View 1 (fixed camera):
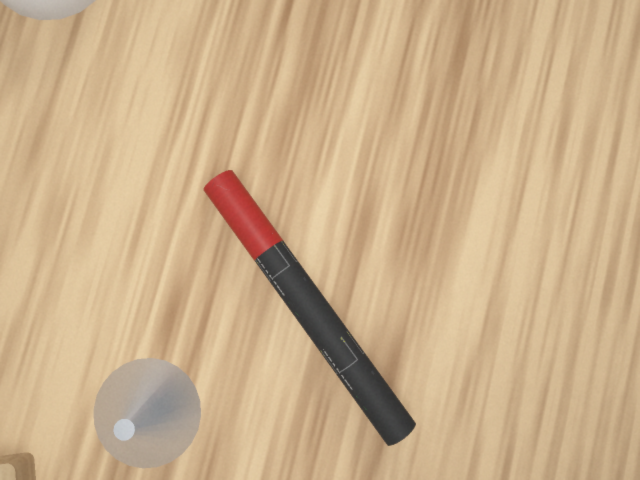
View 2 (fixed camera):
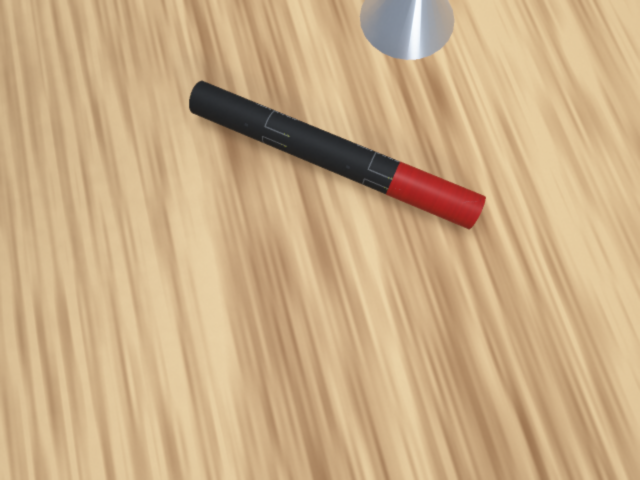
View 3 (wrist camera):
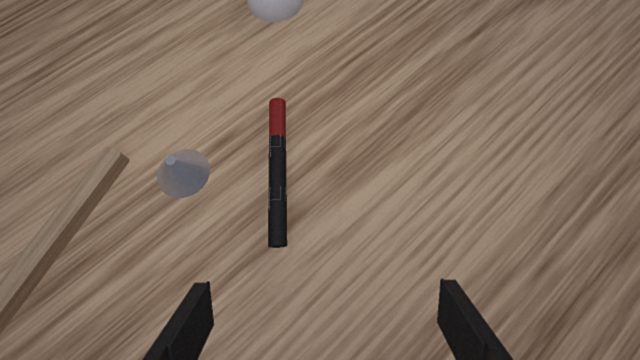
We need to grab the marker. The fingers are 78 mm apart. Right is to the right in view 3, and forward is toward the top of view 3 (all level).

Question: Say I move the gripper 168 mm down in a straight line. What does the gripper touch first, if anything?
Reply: The table
